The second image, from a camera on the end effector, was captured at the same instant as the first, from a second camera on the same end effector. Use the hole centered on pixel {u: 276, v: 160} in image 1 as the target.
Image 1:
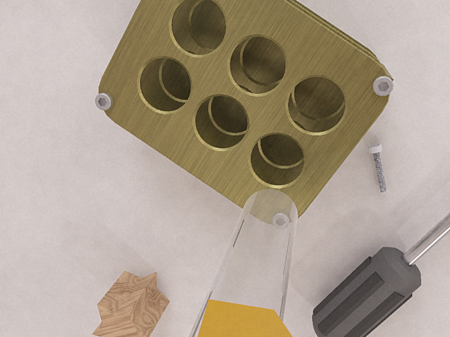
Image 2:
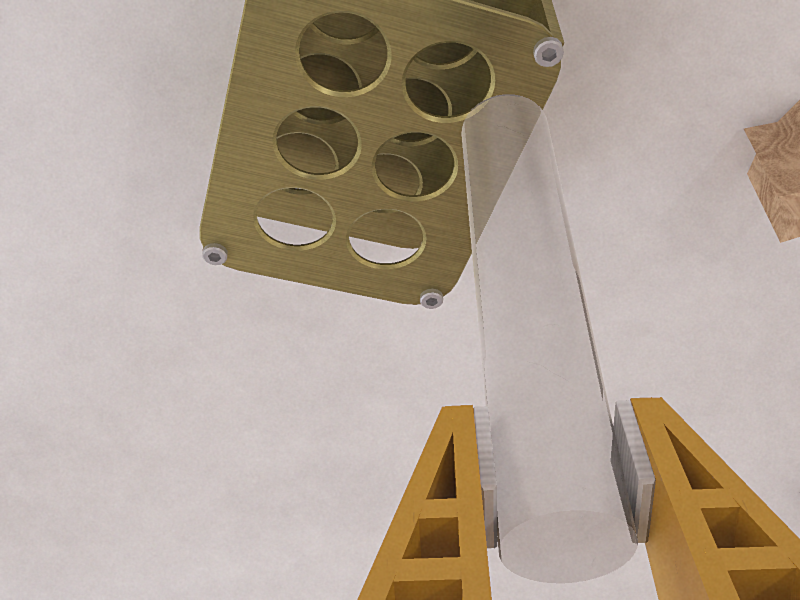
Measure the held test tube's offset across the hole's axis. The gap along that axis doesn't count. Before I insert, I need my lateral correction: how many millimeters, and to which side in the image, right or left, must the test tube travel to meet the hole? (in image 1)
4.4 mm, left
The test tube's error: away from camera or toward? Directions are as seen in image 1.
Away from the camera.
